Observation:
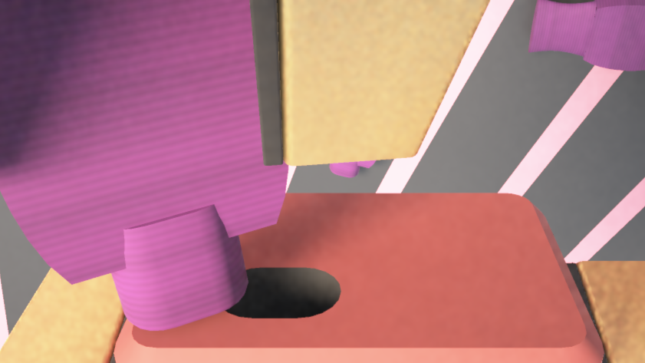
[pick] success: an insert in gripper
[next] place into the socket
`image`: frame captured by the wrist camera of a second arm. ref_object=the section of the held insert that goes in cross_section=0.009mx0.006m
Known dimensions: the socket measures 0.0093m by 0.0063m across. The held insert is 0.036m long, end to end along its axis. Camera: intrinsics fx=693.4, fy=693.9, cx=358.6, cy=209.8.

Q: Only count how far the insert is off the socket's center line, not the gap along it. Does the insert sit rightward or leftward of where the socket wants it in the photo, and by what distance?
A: Leftward, 6.6 mm
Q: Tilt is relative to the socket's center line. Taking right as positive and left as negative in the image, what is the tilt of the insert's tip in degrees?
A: 5°
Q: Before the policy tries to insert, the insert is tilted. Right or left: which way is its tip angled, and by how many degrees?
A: Right, 5 degrees
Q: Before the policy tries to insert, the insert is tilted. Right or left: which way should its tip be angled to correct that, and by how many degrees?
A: Left, 5 degrees
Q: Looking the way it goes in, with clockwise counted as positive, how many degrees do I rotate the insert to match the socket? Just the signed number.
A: +24
